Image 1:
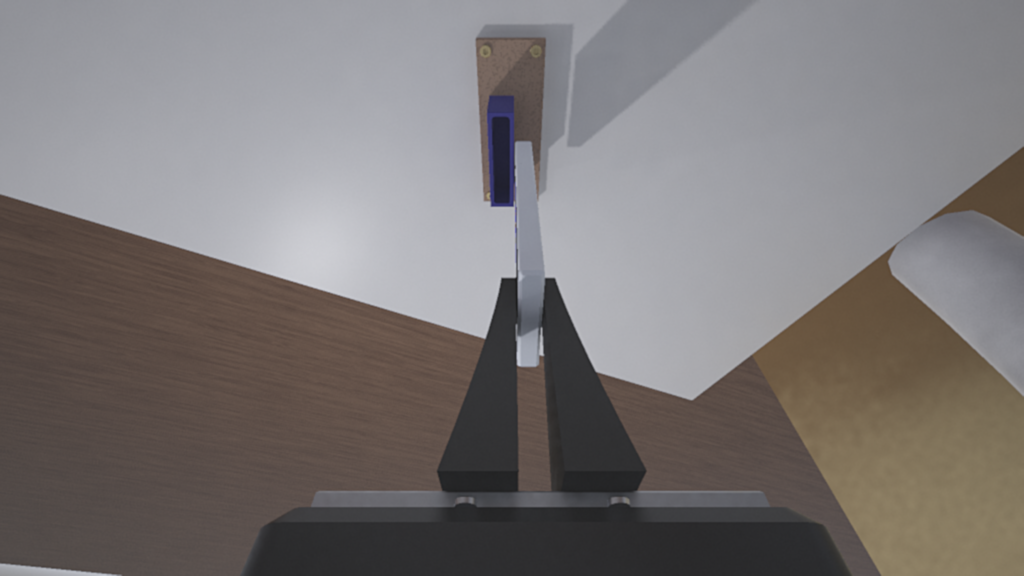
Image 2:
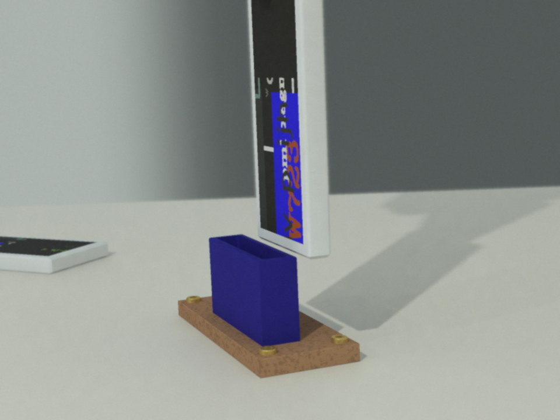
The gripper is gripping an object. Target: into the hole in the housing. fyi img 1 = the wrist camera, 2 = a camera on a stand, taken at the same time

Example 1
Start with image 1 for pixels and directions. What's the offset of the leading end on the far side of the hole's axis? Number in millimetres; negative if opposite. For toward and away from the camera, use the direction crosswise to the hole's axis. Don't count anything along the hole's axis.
+12.3
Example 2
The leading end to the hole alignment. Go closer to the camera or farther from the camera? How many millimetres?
Closer, 12.3 mm
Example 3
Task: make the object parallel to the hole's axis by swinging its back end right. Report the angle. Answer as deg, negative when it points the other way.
-0.2
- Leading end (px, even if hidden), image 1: (522,183)
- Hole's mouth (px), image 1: (501,163)
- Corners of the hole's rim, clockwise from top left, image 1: (491,116), (509,116), (510,203), (494,203)
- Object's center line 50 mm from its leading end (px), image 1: (524,227)
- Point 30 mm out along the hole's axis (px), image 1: (500,187)
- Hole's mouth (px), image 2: (250,246)
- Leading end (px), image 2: (292,247)
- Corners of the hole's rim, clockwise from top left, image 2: (216,237), (239,235), (288,256), (262,259)
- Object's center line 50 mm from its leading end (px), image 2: (287,115)
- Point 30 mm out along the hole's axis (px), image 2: (246,169)
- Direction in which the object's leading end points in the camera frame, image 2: [0.04, 0.99, 0.15]
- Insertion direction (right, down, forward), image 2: [0.04, 0.99, 0.15]
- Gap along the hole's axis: 0.2 mm
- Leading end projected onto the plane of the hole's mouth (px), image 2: (292,248)
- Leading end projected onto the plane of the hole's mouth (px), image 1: (522,182)
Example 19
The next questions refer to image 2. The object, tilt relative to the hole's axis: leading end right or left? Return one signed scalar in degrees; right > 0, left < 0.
-0.2
